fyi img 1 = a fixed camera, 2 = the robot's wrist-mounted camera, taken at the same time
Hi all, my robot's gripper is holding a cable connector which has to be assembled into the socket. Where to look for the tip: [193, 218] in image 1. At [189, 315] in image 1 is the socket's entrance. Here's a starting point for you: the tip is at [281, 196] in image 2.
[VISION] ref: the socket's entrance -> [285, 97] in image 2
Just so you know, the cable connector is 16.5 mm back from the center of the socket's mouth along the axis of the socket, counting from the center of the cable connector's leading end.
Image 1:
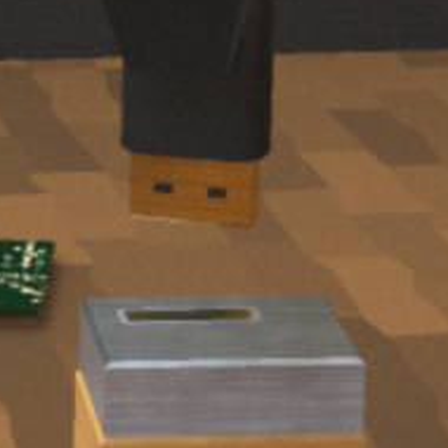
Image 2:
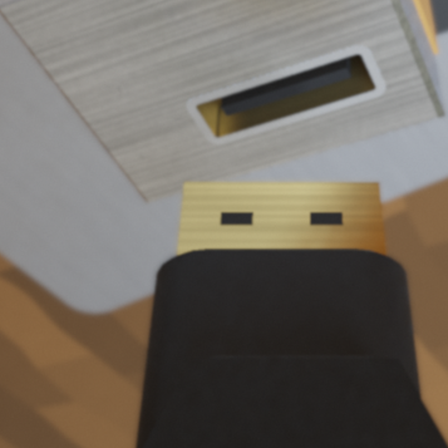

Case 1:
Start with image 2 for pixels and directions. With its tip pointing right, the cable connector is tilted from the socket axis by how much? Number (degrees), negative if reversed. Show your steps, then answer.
Tip at [281, 196]
10 mm back along its center line: [281, 273]
If it were straight, that would be at [281, 273]
The difference has a component of 0.0 px right
At about 10.4 px/mm, that's 0.0 / 10.4 = 0.0 mm
Its back end leans asin(0.0 / 10) = 0° that way
Answer: 0

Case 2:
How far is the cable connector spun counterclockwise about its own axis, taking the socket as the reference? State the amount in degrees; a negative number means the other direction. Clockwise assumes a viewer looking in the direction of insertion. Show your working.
Across its tip, its midline runs from [185, 196] to [377, 196]
Matched to the socket, that would run from [195, 221] to [372, 171]
So it's rolled about 23° clockwise
Answer: -23

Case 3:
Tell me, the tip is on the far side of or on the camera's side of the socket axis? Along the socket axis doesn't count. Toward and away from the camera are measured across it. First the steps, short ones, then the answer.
Image 2: tip at [281, 196], socket at [285, 97]
Image 1: tip at [193, 218], socket at [189, 315]
Let g be the gap along the axis, d the offset away from image 2's camera, and s the offset to the right in image 2
s ≈ -0.4 mm
In image 2 it looks 10.3 mm out along the axis: 0.66 g + 0.75 d = 10.3
In image 1 it looks 15.5 mm out along the axis: 0.96 g + 0.28 d + 0.07 s = 15.5
Solving: g = 16.4 mm, d = -0.7 mm
Answer: Camera's side
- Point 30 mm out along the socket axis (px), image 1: [194, 134]
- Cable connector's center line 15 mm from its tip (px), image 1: [196, 126]
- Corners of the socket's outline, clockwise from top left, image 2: [194, 105], [360, 52], [377, 89], [216, 138]
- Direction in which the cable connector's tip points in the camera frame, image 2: [0.00, -0.70, 0.71]
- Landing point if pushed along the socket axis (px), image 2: [281, 92]
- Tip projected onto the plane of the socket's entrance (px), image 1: [190, 316]

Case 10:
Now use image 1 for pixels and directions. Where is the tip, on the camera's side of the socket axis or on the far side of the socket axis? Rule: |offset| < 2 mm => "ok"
ok

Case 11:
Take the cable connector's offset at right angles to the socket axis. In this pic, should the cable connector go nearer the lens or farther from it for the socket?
Farther
